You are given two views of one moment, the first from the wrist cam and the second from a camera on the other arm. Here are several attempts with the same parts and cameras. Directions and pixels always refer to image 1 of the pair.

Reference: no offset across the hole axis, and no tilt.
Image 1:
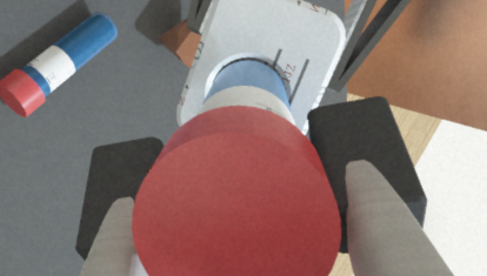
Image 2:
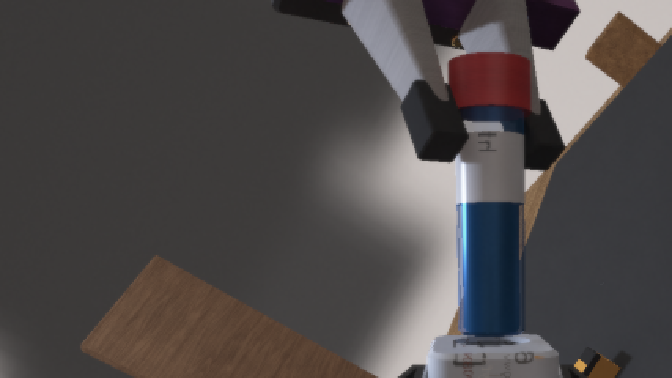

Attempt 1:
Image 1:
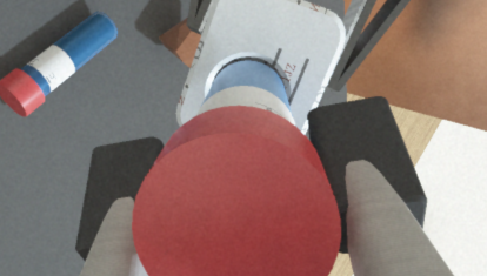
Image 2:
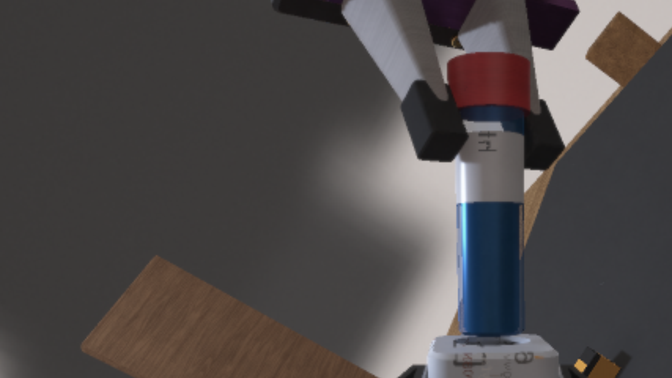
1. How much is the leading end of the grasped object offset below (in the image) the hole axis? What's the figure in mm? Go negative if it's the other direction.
0.1
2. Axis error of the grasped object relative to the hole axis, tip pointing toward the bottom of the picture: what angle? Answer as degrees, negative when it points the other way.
0
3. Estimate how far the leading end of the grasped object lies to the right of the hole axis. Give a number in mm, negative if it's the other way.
0.0
